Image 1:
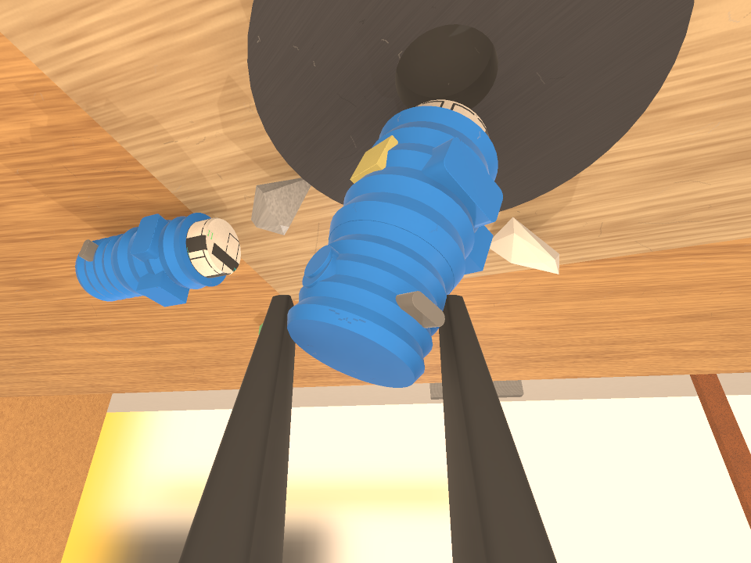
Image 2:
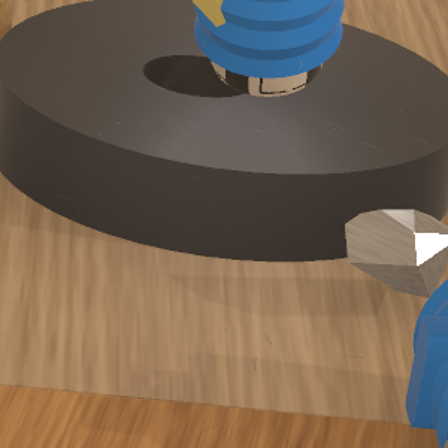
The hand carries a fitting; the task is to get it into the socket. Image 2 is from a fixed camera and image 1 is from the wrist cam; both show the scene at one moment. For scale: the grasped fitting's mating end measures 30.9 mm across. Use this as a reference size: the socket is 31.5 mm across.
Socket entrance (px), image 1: [445, 76]
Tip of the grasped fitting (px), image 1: [445, 139]
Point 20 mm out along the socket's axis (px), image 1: [452, 120]
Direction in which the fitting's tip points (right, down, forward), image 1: [0.37, -0.80, 0.47]
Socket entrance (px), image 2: [199, 75]
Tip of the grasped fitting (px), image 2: [267, 60]
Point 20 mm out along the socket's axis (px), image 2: [208, 6]
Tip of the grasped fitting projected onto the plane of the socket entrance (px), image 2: [263, 86]
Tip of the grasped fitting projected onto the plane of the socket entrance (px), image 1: [442, 123]
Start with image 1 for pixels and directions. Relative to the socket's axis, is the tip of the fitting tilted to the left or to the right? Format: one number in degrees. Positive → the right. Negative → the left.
21
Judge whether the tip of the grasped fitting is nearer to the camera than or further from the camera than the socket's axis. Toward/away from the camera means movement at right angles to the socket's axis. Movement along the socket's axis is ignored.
Further
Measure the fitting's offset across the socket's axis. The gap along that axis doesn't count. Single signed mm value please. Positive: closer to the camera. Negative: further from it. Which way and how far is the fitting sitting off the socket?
-18
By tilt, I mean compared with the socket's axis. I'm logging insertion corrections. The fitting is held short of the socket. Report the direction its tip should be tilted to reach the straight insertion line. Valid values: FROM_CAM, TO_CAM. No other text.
TO_CAM
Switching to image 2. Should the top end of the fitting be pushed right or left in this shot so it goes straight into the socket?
Right.
